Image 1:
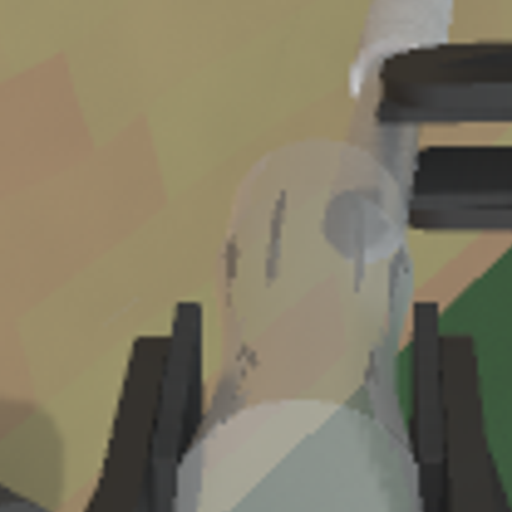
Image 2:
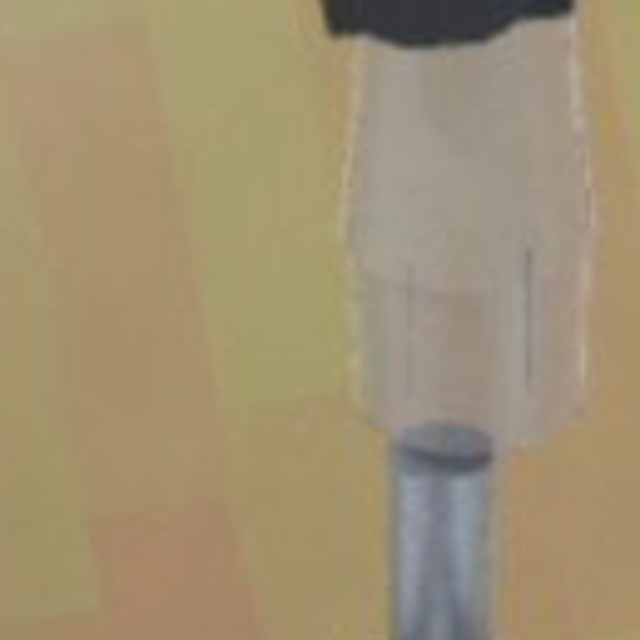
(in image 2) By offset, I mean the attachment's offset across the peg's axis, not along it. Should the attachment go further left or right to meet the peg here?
left

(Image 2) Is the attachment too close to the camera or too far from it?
Too far

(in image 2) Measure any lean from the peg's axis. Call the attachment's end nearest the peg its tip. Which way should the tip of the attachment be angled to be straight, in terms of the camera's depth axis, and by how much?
Toward the camera, 4.6°

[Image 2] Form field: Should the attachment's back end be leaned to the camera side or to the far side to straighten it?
The back end should be leaned 4.6° to the far side.

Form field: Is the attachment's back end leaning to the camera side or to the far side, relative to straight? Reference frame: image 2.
The back end leans 4.6° to the camera side.
